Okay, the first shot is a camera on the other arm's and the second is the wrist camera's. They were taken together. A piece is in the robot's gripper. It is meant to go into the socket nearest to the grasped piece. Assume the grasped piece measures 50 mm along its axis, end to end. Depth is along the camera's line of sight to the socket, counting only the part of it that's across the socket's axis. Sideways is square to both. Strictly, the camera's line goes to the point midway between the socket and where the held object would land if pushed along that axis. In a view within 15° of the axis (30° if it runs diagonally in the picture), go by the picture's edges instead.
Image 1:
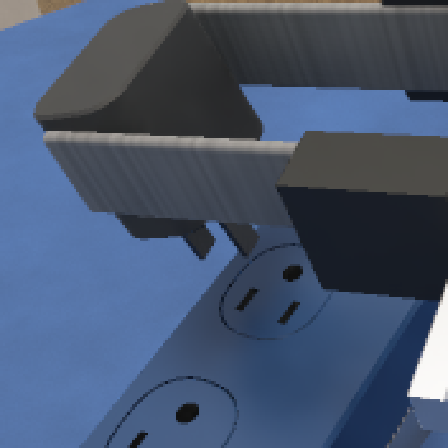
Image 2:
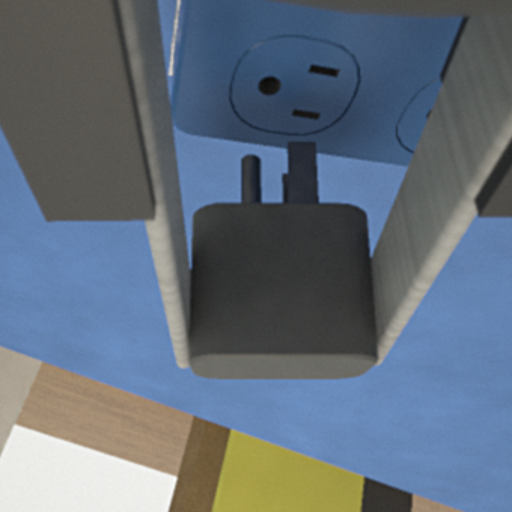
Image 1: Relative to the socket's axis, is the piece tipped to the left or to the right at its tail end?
Left

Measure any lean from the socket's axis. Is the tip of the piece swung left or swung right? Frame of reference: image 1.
It's swung right.

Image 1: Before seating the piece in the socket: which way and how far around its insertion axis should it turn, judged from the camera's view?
clockwise 12°

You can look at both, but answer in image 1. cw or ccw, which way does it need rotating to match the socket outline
cw

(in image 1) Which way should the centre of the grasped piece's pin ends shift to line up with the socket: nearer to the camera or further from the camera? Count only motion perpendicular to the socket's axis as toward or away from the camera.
Nearer

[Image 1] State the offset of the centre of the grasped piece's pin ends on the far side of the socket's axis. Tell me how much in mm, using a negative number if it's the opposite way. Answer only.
8.1

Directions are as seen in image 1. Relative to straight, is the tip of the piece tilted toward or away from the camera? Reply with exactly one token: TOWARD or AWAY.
TOWARD

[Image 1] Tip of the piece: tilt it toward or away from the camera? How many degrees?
Away, 8°

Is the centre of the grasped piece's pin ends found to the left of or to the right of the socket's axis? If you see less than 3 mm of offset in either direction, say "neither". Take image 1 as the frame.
neither

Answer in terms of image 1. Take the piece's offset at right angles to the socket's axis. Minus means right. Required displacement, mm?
-2.4 mm
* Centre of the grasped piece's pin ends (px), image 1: (239, 233)
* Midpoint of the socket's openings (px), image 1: (279, 290)
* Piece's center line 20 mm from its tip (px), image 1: (193, 169)
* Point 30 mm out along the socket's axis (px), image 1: (234, 200)
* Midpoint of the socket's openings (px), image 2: (293, 90)
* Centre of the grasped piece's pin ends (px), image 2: (276, 158)
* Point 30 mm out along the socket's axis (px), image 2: (303, 190)
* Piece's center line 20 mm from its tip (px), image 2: (278, 237)
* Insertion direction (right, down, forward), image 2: [-0.02, -0.89, 0.46]
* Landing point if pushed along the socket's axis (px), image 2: (272, 114)
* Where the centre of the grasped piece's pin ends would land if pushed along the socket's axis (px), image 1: (260, 274)
